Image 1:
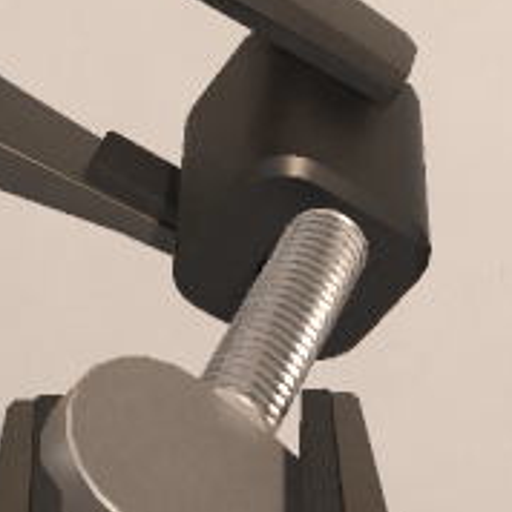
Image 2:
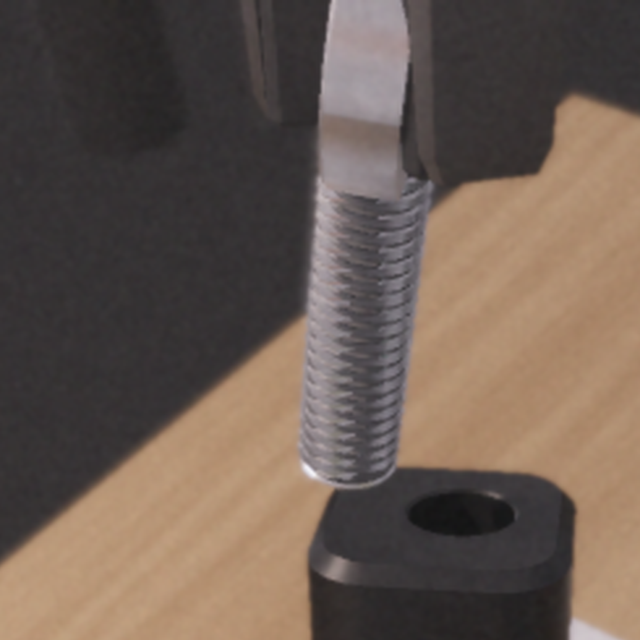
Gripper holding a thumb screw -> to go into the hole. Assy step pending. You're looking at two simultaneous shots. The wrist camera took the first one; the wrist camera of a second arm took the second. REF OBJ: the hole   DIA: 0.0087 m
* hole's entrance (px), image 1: (300, 283)
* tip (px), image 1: (328, 242)
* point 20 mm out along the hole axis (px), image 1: (298, 421)
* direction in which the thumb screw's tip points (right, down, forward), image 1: [0.33, -0.64, 0.69]
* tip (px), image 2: (347, 459)
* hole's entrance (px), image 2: (461, 511)
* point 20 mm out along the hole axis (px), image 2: (463, 266)
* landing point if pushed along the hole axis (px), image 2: (349, 521)
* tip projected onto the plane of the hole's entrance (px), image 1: (327, 208)
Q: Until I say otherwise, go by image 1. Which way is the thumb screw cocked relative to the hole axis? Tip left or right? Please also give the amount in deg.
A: 18 degrees right
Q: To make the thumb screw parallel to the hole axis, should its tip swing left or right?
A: left
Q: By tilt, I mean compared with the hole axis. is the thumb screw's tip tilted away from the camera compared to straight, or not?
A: yes
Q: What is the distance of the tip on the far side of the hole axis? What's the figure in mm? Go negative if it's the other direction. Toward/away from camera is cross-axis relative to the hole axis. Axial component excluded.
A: -8.8
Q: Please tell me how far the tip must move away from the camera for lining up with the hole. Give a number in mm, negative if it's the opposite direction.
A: 8.8
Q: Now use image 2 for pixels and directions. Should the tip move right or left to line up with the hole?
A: right
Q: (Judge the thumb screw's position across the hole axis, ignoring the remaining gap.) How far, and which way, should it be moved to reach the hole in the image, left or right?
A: 9.1 mm right
